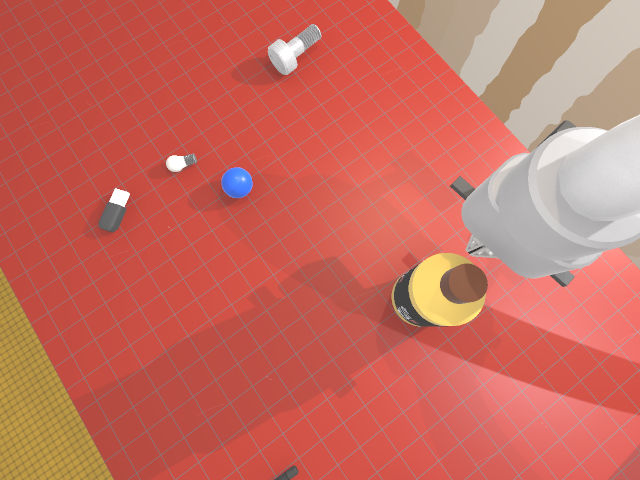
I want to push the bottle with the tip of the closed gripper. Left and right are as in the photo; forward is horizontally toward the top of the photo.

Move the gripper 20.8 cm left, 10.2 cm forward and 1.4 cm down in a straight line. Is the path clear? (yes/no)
yes
